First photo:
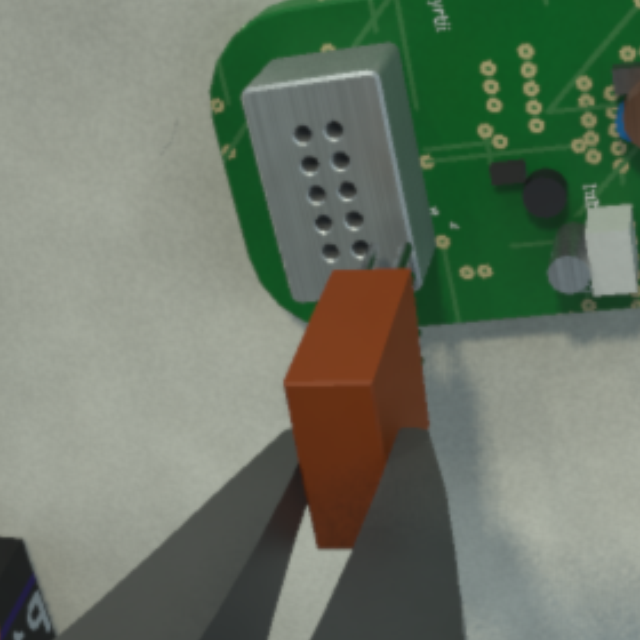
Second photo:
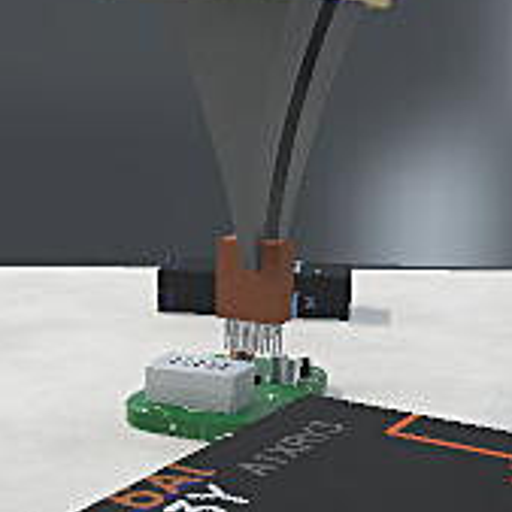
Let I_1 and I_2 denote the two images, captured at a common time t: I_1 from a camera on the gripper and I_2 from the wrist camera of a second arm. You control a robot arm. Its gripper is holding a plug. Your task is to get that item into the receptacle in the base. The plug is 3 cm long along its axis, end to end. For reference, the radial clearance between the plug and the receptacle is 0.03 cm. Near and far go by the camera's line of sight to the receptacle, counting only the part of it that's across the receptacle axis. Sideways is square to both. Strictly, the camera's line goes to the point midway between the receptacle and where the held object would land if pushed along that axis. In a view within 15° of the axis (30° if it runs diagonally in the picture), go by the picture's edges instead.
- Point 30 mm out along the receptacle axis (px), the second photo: (202, 252)
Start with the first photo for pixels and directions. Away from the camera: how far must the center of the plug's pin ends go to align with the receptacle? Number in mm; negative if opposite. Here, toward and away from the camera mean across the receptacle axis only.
-7.1
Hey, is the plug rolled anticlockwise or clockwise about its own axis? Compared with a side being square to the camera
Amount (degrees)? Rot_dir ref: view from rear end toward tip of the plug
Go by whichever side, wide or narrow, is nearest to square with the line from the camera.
23 degrees anticlockwise
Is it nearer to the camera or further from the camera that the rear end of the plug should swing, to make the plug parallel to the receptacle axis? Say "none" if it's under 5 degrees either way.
none
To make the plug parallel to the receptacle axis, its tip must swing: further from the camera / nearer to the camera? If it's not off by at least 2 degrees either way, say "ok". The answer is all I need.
ok
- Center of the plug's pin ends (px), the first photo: (397, 305)
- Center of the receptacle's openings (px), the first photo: (331, 193)
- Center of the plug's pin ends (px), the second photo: (252, 352)
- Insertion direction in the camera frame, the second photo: [-0.03, 0.97, 0.23]
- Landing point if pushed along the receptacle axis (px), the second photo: (252, 364)
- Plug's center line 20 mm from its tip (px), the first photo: (362, 408)
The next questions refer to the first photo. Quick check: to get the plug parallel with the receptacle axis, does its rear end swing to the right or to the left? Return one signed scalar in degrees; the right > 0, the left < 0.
-1
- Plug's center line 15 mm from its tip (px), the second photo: (254, 296)
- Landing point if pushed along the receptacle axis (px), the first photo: (402, 290)
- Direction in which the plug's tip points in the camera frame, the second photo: [-0.04, 0.98, 0.20]
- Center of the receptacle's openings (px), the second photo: (200, 363)
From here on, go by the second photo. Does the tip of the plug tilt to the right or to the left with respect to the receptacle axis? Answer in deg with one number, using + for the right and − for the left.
-1
